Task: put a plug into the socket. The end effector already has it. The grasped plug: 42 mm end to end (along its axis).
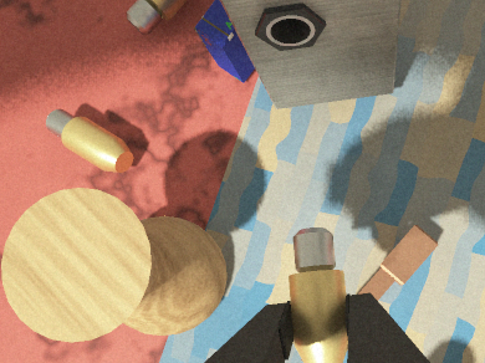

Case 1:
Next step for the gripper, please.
It's lined up and straight, so guide it straight in.
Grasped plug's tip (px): [312, 230]
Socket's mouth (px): [290, 31]
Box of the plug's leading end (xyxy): [298, 227, 326, 233]
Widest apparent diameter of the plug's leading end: 28 px
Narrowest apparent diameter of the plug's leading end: 6 px
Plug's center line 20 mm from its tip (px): [318, 292]
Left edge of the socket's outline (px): [270, 32]
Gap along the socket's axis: 67 mm
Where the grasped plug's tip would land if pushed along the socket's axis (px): [290, 31]
